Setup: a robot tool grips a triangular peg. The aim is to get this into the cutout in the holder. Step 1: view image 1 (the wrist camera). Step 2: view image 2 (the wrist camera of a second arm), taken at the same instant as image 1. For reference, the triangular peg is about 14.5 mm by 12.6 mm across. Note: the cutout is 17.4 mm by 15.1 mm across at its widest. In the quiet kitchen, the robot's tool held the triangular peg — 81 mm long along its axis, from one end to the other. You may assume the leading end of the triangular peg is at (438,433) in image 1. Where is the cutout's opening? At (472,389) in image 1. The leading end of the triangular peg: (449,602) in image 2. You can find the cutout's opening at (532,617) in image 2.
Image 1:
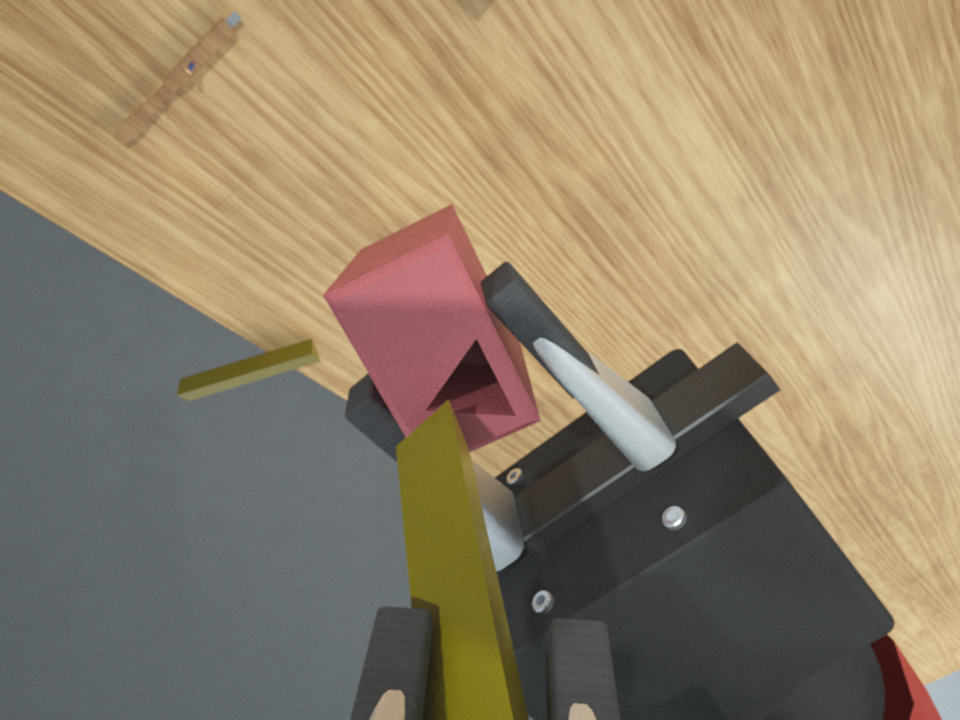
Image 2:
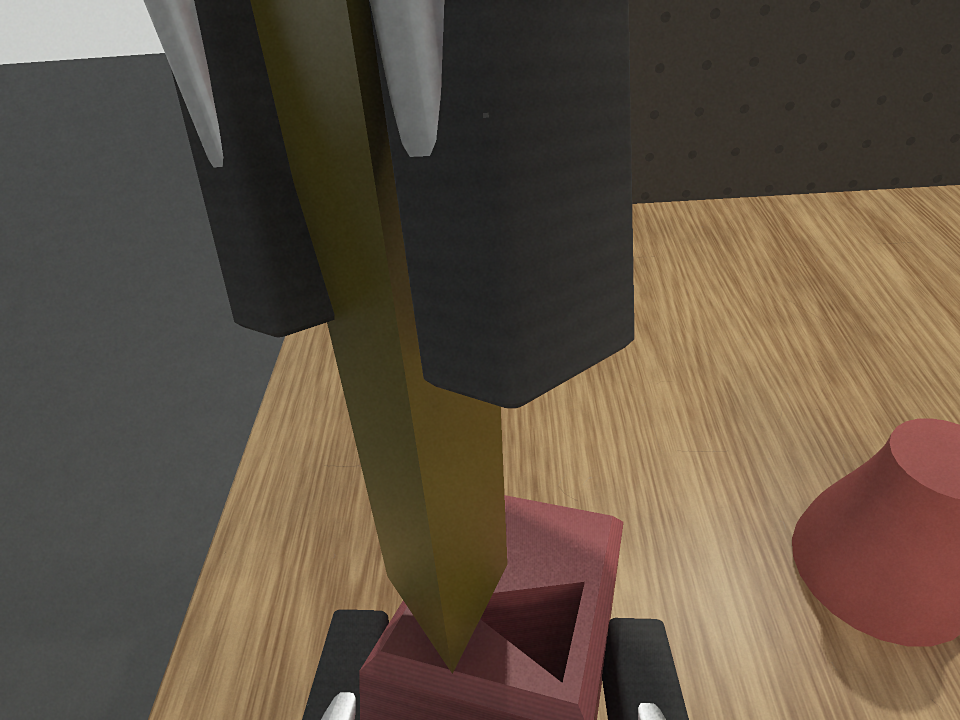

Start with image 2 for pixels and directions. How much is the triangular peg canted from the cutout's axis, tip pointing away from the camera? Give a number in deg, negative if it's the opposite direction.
19
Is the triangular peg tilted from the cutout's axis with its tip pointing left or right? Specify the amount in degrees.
Right, 4°
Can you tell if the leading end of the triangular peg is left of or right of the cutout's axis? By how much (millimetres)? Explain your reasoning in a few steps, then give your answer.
Tip at (449,602), cutout at (532,617)
Gap along the axis ≈ 2.8 mm
Pushed straight in, it lands at (448,621)
Its miss has a component of 84.0 px left
Scale that way ≈ 8.49 px/mm
Offset = 84.0 / 8.49 = 9.9 mm
So: Left, 9.9 mm
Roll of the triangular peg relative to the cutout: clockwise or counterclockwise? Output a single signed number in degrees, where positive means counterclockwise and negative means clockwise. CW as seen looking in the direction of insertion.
-9
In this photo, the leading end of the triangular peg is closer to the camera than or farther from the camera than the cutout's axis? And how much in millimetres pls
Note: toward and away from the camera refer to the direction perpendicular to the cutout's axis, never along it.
Closer, 1.9 mm
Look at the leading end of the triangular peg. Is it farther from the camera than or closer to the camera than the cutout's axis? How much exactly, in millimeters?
Closer, 1.9 mm
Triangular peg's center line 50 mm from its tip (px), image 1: (485,707)
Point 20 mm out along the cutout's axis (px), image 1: (474,437)
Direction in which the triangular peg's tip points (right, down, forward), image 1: [-0.17, -0.61, 0.78]
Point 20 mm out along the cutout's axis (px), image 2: (545,466)
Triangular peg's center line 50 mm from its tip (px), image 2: (389,188)
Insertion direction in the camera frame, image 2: [-0.05, 0.95, 0.32]
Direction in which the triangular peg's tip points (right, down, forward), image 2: [0.05, 0.79, 0.61]
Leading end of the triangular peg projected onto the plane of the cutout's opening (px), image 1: (438,426)
